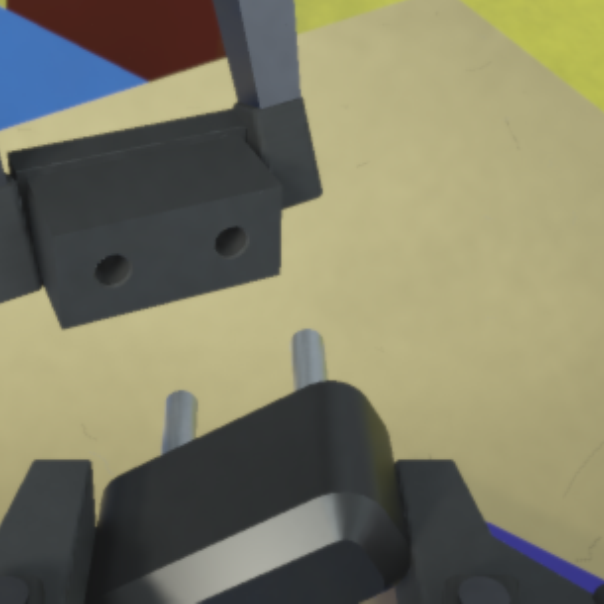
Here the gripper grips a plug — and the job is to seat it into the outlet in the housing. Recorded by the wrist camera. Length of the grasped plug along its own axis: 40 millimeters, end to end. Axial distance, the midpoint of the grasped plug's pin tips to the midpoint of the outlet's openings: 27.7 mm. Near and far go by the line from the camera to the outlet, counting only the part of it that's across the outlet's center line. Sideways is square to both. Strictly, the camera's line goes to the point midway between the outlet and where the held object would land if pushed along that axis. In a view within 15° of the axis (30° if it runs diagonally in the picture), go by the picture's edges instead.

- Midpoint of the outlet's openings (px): (173, 256)
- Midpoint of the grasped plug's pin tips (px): (243, 371)
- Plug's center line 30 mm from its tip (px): (243, 543)
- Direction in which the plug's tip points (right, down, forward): [0.00, -0.39, 0.92]
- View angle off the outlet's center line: 39°
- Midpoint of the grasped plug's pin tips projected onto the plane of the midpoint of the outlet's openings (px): (173, 257)
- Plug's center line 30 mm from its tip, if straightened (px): (349, 544)

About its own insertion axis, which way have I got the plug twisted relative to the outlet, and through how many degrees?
Counterclockwise, through 29 degrees.

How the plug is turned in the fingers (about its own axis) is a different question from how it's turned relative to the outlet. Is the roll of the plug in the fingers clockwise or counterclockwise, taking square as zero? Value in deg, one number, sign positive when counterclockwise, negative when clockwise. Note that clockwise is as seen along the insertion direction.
30

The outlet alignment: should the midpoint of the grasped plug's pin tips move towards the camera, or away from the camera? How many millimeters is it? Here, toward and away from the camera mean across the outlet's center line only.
0.0 mm

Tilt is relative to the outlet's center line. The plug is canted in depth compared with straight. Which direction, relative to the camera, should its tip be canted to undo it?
Toward the camera

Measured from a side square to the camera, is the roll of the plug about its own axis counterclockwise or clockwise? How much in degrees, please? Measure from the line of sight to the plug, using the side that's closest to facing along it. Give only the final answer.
Counterclockwise, 30°
